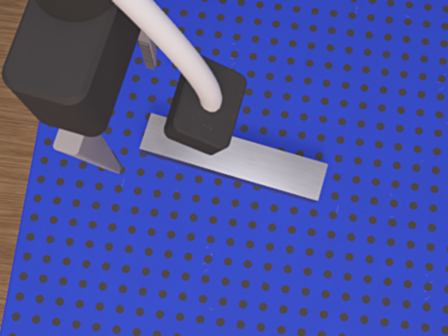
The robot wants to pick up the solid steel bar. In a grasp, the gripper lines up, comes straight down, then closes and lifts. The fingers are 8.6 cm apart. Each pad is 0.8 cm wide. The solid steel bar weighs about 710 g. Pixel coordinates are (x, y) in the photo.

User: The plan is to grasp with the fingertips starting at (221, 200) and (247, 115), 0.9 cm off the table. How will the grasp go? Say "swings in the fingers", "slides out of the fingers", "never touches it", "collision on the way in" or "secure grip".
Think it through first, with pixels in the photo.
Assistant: Way in: clear.
The fingers overlap it by 0.6 cm from their tips.
Width at the pads: 3.5 cm
Once gripped, the pads press on it head-on.
Weight: about 710 g
Center of mass: (233, 158), 0.1 cm horizontally from the middle of where it's gripped
The pads can hold that.
Answer: secure grip
